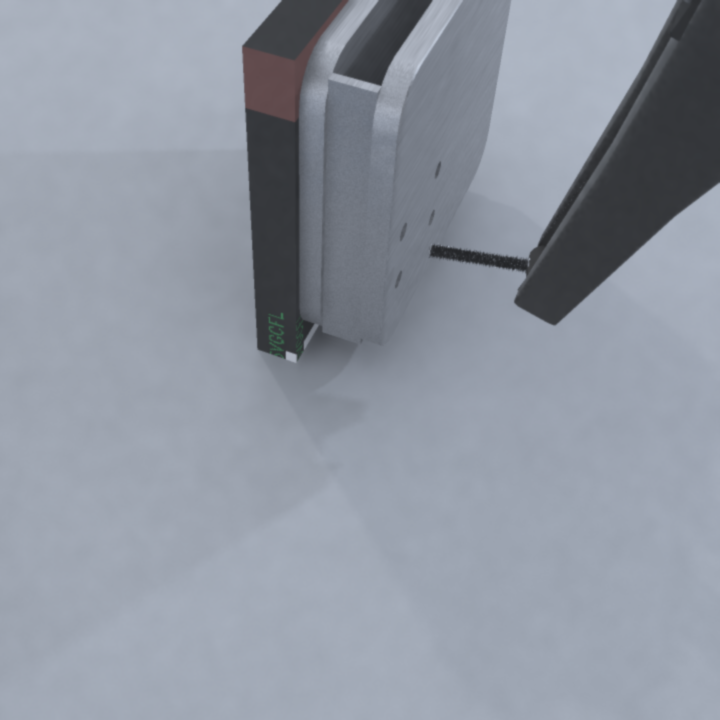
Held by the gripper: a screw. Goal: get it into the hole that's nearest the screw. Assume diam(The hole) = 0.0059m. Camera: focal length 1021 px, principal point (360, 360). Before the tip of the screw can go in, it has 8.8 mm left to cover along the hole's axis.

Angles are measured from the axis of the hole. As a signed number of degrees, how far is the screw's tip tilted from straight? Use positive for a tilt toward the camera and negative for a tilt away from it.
+8°
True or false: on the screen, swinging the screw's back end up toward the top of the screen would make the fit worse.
True
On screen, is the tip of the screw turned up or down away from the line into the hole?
down
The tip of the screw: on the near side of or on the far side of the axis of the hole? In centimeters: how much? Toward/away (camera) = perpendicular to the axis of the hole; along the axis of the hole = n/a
0.15 cm to the far side
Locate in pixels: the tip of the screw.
(429, 250)
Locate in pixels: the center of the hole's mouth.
(403, 232)
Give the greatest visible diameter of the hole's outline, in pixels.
20
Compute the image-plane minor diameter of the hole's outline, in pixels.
4
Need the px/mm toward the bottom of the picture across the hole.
3.4
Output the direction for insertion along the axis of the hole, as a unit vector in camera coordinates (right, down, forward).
[-0.93, -0.31, 0.21]
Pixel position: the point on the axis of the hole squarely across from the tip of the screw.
(431, 240)
